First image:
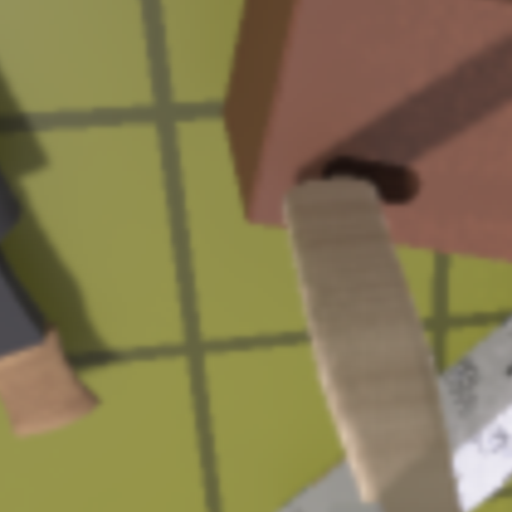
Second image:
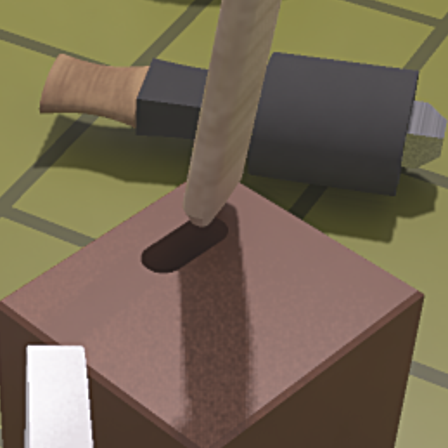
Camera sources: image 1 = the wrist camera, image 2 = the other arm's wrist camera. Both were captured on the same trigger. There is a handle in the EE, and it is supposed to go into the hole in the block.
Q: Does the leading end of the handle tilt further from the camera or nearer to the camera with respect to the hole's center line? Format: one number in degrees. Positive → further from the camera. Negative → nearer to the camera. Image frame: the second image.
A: 1

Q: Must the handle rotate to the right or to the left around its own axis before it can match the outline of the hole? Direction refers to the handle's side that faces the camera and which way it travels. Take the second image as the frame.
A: Left

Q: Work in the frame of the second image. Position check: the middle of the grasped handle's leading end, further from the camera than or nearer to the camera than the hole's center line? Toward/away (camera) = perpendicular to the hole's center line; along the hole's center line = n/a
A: Further

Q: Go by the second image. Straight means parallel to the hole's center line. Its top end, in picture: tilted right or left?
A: right

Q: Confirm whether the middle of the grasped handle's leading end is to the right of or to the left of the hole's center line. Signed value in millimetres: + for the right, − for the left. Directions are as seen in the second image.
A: 3.4

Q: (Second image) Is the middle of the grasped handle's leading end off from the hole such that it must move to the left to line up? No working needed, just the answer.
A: Yes
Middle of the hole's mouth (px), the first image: [371, 181]
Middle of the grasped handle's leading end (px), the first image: [326, 189]
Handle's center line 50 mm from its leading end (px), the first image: [370, 347]
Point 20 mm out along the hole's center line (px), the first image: [395, 247]
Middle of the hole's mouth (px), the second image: [184, 244]
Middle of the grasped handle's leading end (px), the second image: [208, 210]
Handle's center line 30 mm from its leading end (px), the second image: [241, 53]
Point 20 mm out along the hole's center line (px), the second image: [189, 141]
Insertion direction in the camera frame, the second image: [0.04, 0.69, 0.73]
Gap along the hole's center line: 1.6 mm
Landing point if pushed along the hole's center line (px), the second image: [207, 217]
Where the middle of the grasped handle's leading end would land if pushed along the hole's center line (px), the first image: [325, 184]

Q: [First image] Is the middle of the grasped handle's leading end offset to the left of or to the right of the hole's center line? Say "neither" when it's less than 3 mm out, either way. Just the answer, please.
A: Left
